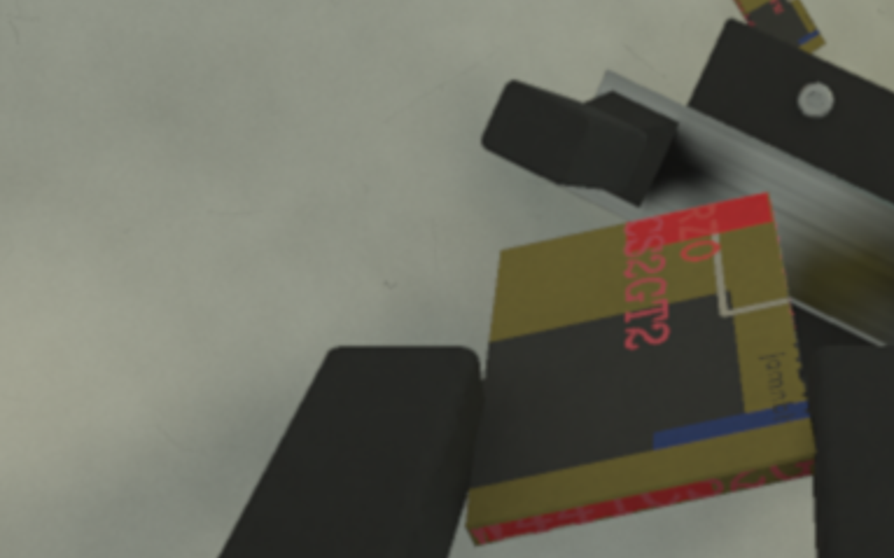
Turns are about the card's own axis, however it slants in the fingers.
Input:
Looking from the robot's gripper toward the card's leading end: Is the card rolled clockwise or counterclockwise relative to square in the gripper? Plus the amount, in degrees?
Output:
11 degrees counterclockwise

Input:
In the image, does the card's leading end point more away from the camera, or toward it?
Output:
away

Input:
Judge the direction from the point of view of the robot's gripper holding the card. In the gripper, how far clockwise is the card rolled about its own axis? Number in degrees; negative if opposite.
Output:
-11

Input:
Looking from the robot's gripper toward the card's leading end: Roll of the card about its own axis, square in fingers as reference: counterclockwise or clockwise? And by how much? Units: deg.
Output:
11 degrees counterclockwise
